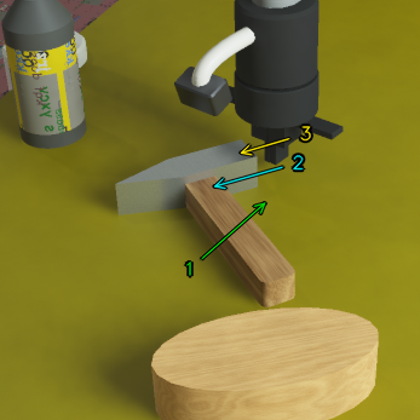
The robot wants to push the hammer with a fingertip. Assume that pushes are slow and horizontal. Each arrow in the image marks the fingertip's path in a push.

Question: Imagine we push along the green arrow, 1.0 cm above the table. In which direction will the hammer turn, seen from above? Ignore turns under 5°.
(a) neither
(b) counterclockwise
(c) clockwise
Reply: b
